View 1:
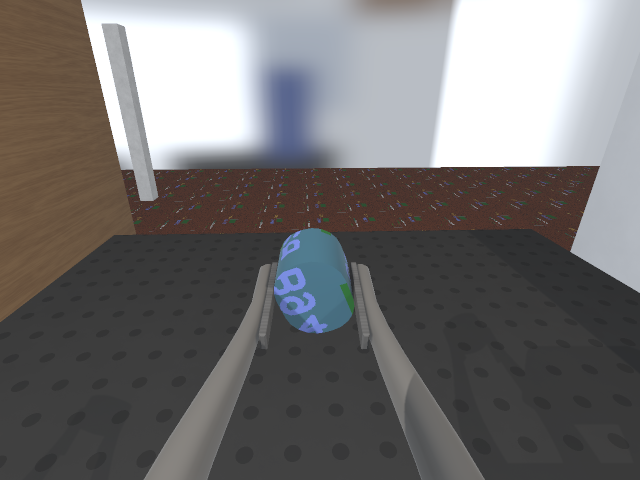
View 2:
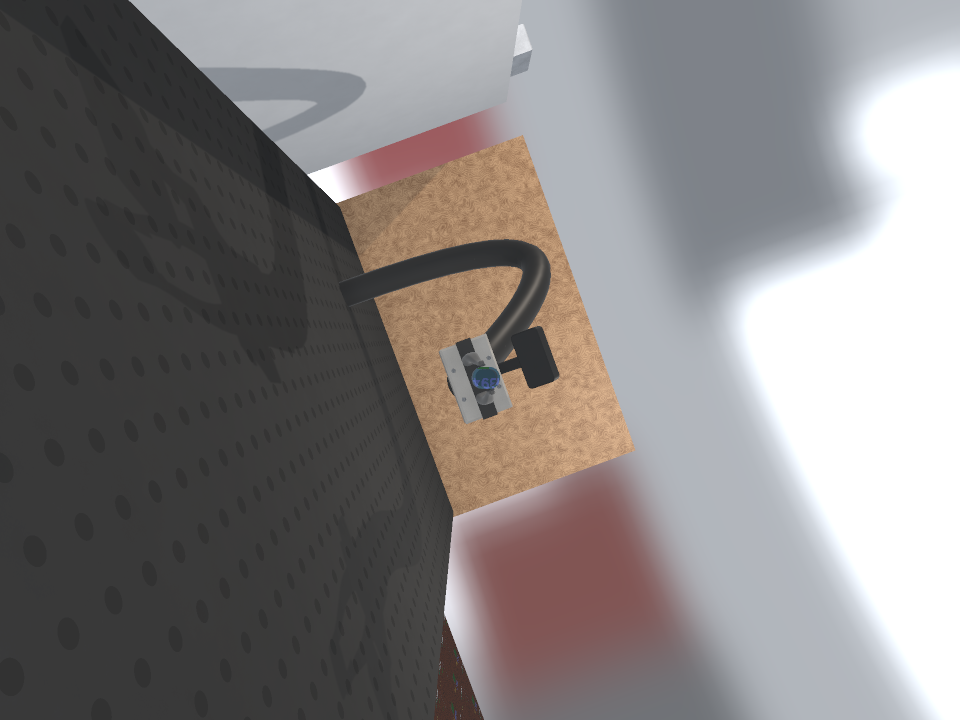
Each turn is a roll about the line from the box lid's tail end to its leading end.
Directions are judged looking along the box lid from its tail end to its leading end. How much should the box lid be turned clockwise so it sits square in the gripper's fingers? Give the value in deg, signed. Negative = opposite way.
21

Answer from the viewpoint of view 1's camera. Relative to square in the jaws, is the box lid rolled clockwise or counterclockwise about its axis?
counterclockwise

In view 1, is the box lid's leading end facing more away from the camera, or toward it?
away

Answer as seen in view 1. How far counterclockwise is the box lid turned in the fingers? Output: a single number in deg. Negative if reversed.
21
